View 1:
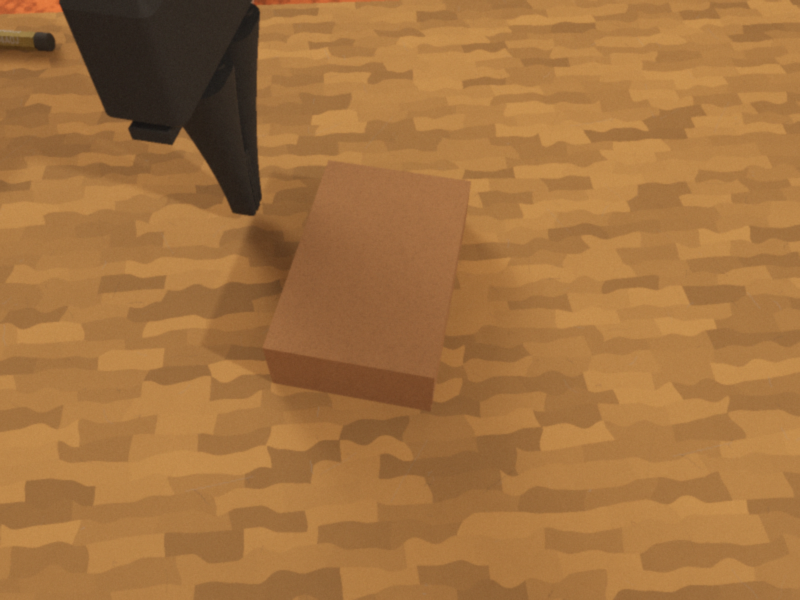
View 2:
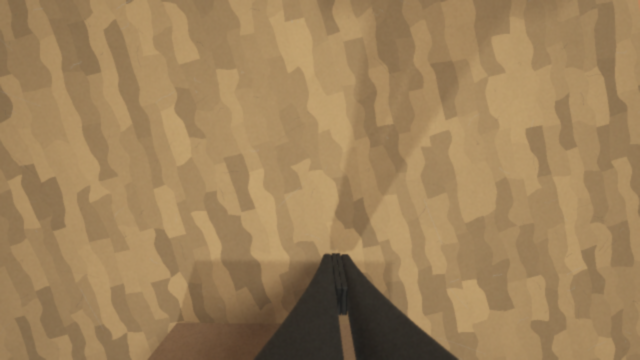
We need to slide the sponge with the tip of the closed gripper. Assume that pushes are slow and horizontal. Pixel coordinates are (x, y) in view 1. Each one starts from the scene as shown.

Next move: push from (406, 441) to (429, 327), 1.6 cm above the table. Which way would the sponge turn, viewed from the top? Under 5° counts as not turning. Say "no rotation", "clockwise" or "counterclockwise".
counterclockwise

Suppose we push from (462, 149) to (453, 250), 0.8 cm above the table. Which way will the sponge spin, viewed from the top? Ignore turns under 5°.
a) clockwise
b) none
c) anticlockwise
a

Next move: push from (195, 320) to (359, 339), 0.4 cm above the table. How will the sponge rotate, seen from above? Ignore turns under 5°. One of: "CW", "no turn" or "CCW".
CCW

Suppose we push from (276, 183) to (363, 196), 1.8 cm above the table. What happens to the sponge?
It slides, and turns clockwise by about 15° (seen from above).

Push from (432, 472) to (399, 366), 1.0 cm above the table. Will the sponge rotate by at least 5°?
No

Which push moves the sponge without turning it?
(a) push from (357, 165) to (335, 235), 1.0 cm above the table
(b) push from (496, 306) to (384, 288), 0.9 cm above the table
(b)

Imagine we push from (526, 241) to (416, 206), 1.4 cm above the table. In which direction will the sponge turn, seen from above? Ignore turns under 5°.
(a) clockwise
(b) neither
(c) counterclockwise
c

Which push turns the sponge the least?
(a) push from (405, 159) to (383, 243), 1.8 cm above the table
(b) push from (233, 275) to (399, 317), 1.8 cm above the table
(a)

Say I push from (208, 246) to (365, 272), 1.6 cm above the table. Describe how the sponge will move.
It slides along with almost no turn.

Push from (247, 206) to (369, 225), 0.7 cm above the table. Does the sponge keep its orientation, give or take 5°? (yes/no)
no
